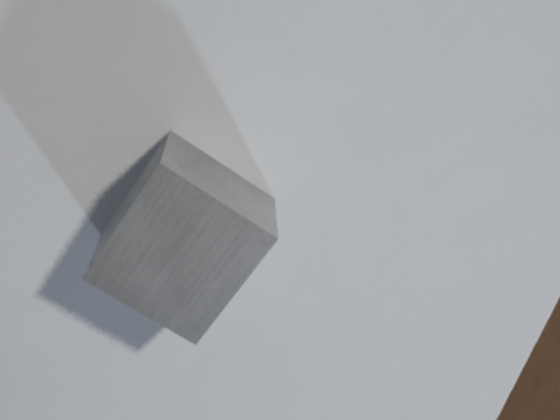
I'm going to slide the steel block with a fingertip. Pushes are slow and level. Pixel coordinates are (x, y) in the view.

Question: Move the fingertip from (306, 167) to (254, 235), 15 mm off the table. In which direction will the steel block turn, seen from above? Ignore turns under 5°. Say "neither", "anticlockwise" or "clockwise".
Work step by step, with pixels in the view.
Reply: In the view, it goes mostly down.
The center of mass is at (183, 237). Projected to the push's height, it's at (183, 232).
The push's line passes right of the center of mass.
Pushing down, right of the center of mass, turns it clockwise.
Answer: clockwise
